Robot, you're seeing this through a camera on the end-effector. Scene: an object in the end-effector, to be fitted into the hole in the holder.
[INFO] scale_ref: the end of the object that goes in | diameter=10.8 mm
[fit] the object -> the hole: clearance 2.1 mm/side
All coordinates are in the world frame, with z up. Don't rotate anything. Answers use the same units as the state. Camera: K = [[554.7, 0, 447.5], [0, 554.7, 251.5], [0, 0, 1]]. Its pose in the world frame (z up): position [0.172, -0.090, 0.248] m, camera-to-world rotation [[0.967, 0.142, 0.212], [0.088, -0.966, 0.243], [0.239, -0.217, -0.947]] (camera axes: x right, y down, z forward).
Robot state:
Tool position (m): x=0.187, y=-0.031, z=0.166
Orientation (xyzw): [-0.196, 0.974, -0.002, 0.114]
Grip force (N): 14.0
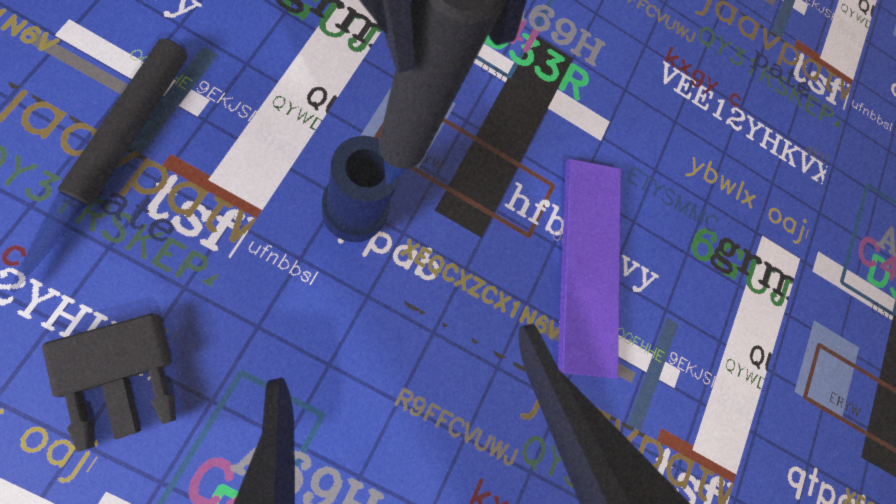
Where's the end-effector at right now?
x=0.187, y=-0.031, z=0.166

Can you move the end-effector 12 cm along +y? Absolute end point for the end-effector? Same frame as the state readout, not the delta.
x=0.187, y=0.089, z=0.166

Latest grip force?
14.0 N
